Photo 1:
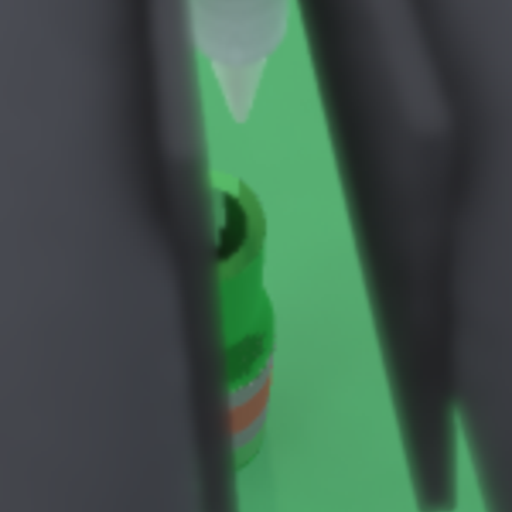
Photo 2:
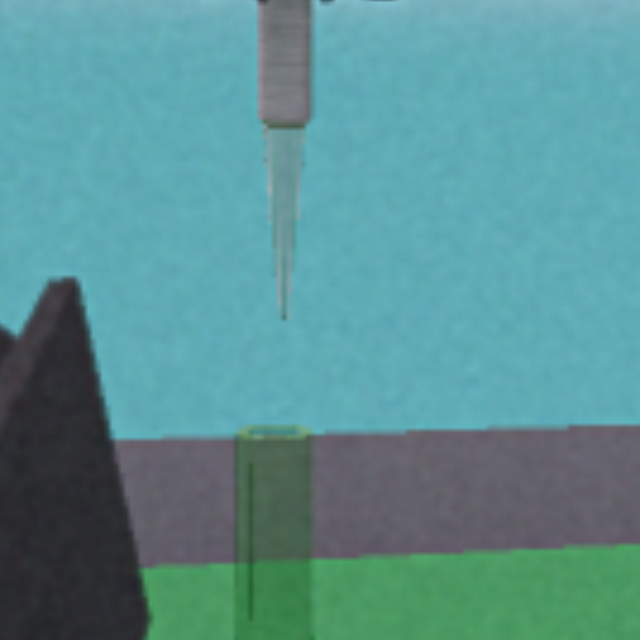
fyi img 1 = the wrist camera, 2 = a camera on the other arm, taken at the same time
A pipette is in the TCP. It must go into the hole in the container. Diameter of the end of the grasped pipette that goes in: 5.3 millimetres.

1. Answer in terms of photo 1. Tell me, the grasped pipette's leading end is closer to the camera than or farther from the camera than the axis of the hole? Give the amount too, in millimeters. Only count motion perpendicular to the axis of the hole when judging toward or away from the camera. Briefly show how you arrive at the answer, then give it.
Photo 1: leading end at [240, 116], hole at [209, 225]
Photo 2: leading end at [283, 318], hole at [275, 431]
Let g be the gap along the axis, d the offset away from photo 1's camera, and s the offset to the right in photo 1
s ≈ 2.7 mm
In photo 1 it looks 8.3 mm out along the axis: 0.26 g + 0.96 d - 0.03 s = 8.3
In photo 2 it looks 14.3 mm out along the axis: 0.98 g + 0.18 d + 0.05 s = 14.3
Solving: g = 13.5 mm, d = 5.1 mm
=> 5.1 mm farther
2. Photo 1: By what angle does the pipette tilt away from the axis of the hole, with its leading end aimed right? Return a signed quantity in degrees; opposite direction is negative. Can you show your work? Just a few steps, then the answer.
Leading end at [240, 116]
20 mm back along its center line: [237, 40]
If it were straight, that would be at [241, 22]
The difference has a component of 4.3 px left
At about 14.54 px/mm, that's 4.3 / 14.54 = 0.3 mm
Its upper end leans asin(0.3 / 20) = 1° that way, so its leading end points right
=> 1
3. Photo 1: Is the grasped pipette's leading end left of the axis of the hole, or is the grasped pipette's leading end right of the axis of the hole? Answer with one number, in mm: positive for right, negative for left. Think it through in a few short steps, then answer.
Leading end at [240, 116], hole at [209, 225]
Gap along the axis ≈ 13.4 mm
Pushed straight in, it lands at [239, 167]
Its miss has a component of 31.0 px right
Scale that way ≈ 11.71 px/mm
Offset = 31.0 / 11.71 = 2.6 mm
=> 2.6
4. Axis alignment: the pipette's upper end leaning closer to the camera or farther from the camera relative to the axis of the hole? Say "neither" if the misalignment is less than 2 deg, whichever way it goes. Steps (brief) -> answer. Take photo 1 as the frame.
If it were straight, the pipette would be seen about 19° from end-on
It's seen about 15° from end-on
Its upper end leans 19 - 15 = 4° closer to the camera, so its leading end points farther from the camera
=> closer
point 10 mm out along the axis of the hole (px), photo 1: [208, 191]
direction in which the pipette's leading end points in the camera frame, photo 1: [0.05, 0.39, 0.92]
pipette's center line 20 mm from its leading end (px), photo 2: [284, 159]
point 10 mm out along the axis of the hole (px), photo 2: [274, 352]
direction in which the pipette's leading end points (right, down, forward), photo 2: [-0.05, 0.97, 0.24]
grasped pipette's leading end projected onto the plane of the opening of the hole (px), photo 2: [283, 423]
